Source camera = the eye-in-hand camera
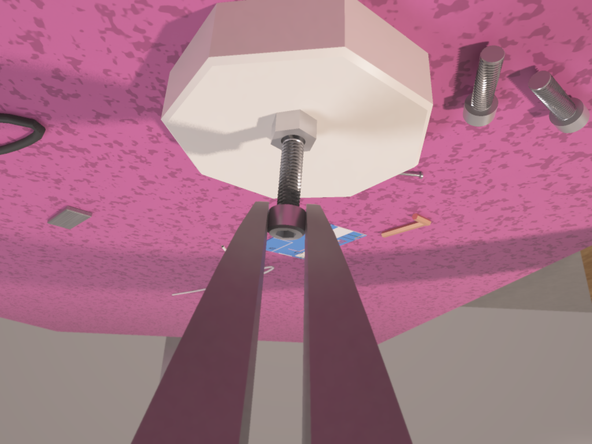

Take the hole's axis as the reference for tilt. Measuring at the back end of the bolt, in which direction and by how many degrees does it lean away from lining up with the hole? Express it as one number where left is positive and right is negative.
+2°
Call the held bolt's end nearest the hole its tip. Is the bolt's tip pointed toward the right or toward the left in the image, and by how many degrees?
Toward the right, 2°
